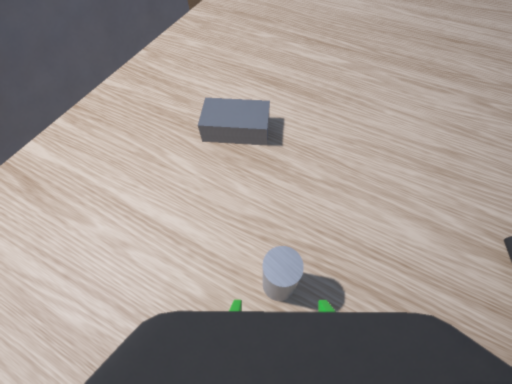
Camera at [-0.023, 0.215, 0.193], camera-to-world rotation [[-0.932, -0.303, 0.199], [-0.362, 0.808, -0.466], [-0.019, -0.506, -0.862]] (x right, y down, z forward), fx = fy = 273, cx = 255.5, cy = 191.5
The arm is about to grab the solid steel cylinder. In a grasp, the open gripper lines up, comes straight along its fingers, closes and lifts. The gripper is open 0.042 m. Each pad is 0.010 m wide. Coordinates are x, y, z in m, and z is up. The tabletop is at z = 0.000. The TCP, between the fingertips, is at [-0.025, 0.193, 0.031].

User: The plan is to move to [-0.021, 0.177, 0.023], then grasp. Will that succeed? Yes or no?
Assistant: Yes

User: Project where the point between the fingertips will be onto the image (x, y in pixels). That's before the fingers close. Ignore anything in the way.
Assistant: [281, 283]

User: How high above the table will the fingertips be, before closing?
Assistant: 0.023 m

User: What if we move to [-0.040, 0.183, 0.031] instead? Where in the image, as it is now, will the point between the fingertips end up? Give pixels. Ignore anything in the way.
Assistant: [311, 302]

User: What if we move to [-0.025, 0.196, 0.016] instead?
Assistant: [276, 318]

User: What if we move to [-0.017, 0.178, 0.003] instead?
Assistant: [273, 287]

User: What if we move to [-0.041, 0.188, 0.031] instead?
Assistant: [310, 312]
